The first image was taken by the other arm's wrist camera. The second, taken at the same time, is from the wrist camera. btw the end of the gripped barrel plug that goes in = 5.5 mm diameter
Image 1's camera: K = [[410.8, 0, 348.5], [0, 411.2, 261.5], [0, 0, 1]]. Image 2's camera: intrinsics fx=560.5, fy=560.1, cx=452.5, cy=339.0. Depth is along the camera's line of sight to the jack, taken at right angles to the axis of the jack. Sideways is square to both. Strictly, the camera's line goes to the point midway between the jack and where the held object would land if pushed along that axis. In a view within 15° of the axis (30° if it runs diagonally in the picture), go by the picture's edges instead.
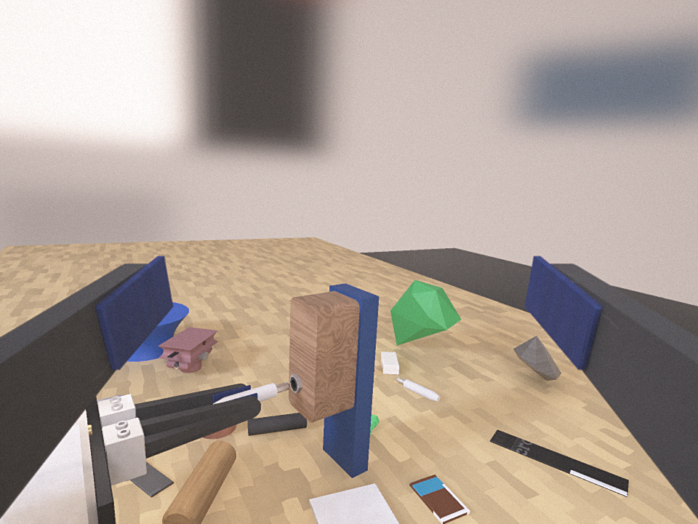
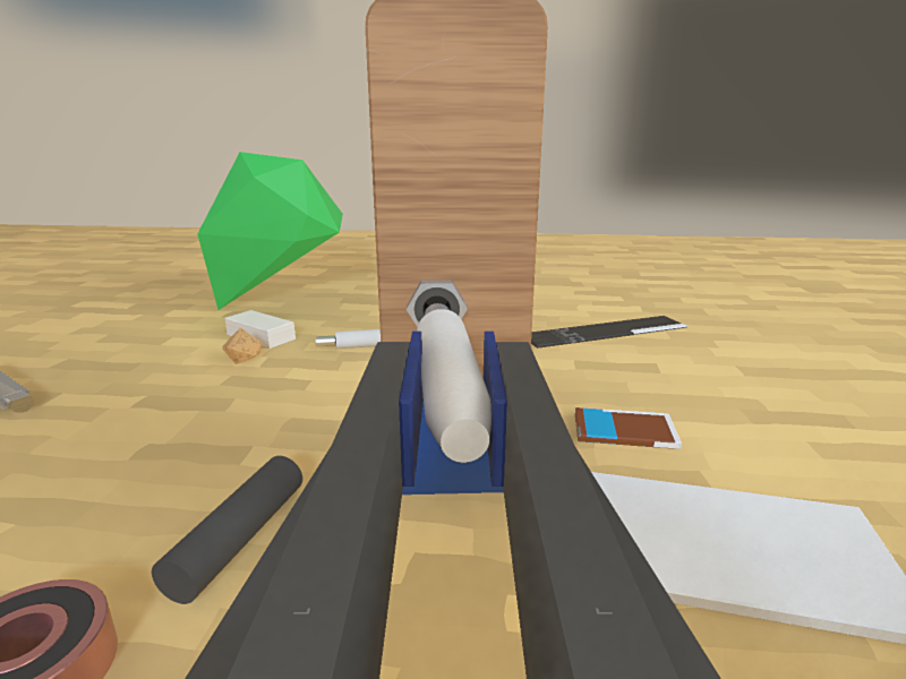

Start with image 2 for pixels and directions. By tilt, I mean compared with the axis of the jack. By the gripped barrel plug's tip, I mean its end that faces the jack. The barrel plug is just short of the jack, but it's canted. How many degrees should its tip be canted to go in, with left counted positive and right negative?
-3.1°

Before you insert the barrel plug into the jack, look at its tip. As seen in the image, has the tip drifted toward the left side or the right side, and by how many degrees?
The left side, 3.1 degrees
